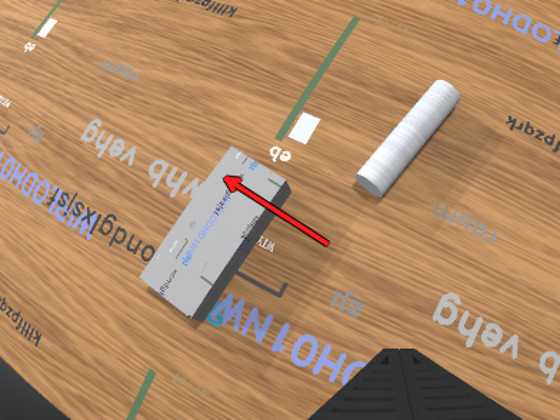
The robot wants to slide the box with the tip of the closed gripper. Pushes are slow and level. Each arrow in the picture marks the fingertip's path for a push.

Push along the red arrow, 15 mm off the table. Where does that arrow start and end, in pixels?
From (326, 243) to (226, 178)

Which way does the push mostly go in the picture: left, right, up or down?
left

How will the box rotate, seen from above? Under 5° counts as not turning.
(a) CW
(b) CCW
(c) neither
b
